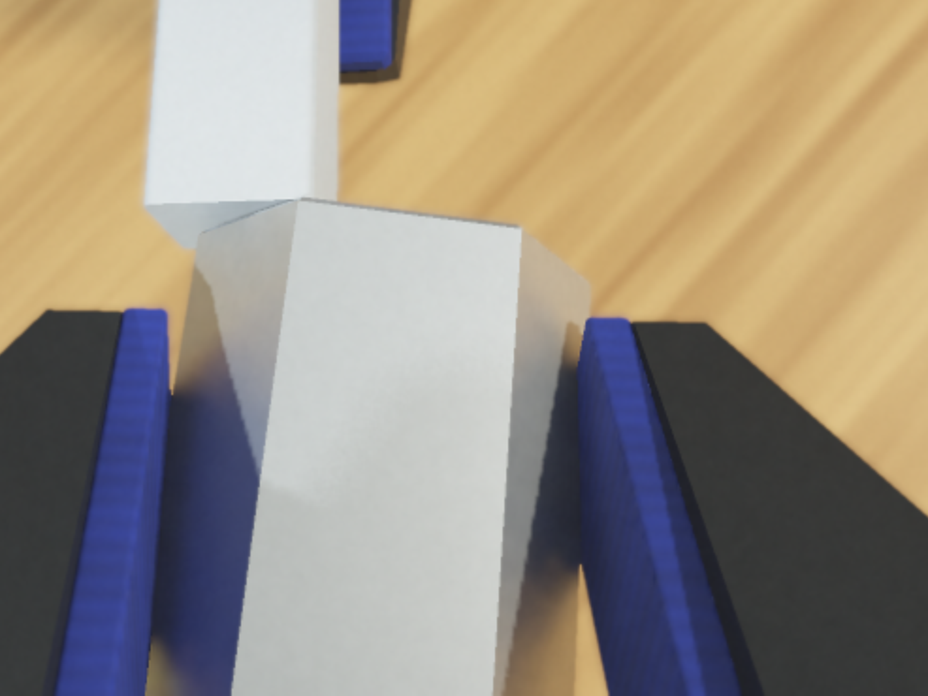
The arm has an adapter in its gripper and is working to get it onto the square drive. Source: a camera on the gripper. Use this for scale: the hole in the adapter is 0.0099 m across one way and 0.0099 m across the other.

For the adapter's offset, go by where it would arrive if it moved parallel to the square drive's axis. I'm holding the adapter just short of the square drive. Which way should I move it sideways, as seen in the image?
Left.

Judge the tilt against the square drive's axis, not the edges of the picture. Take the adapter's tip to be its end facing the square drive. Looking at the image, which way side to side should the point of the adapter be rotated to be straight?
Left

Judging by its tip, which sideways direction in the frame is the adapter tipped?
Right

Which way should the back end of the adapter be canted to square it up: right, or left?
It should be canted right.
